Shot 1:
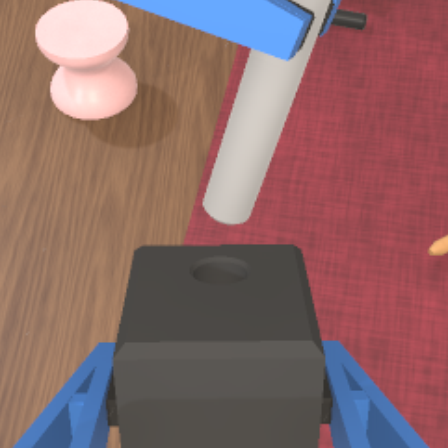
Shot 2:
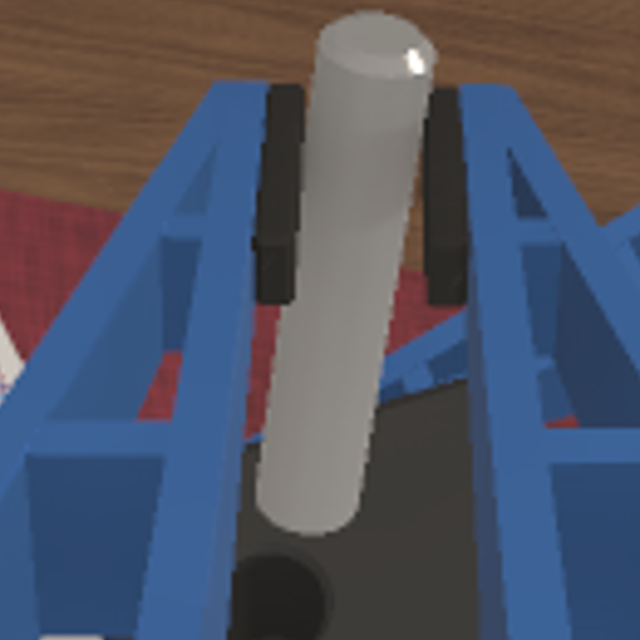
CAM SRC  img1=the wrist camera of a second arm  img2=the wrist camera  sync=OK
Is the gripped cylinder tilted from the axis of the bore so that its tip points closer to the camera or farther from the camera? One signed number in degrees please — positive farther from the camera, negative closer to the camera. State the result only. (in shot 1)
14
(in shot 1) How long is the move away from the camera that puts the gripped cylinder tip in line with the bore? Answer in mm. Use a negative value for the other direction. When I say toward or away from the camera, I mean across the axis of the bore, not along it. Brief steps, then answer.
Shot 1: tip at x=224, y=213, bore at x=220, y=270
Shot 2: tip at x=305, y=507, bore at x=266, y=602
Let g be the gap along the axis, d the offset away from shot 1's camera, and s the offset to the right in shot 1
s ≈ 0.7 mm
In shot 1 it looks 8.3 mm out along the axis: 0.89 g + 0.45 d = 8.3
In shot 2 it looks 3.0 mm across the axis (right is positive): -0.97 d - 0.26 s = 3.0
Solving: g = 11.0 mm, d = -3.3 mm
Answer: 3.3
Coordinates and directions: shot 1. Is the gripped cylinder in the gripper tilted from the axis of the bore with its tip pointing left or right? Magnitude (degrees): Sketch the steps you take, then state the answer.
Tip at x=224, y=213
20 mm back along its center line: x=267, y=90
If it were straight, that would be at x=224, y=72
The difference has a component of 42.0 px right
At about 7.67 px/mm, that's 42.0 / 7.67 = 5.5 mm
Its tail end leans asin(5.5 / 20) = 16° that way, so its tip points left
Answer: 16 degrees left
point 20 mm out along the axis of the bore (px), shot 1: x=219, y=145
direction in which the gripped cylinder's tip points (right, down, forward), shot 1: [-0.29, 0.67, 0.68]
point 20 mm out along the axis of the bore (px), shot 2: x=259, y=465
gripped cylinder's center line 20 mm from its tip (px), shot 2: x=341, y=273
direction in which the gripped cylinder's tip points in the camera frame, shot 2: [-0.14, 0.85, 0.51]
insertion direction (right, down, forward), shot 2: [-0.02, 0.64, 0.77]
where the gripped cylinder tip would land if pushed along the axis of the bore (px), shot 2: x=306, y=580
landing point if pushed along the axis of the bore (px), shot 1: x=225, y=279
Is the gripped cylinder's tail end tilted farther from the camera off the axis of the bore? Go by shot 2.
yes
